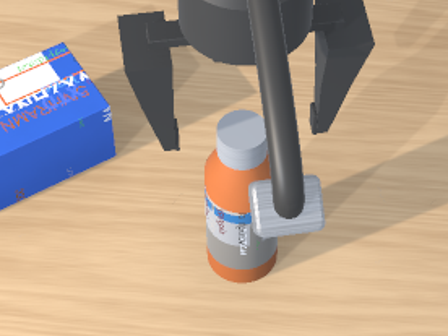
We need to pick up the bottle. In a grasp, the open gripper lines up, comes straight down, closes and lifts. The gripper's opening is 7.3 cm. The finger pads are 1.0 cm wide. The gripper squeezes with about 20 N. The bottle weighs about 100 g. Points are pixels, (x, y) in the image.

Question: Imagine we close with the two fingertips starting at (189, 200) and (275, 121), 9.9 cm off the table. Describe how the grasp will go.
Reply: It's held firmly, and lifts cleanly.
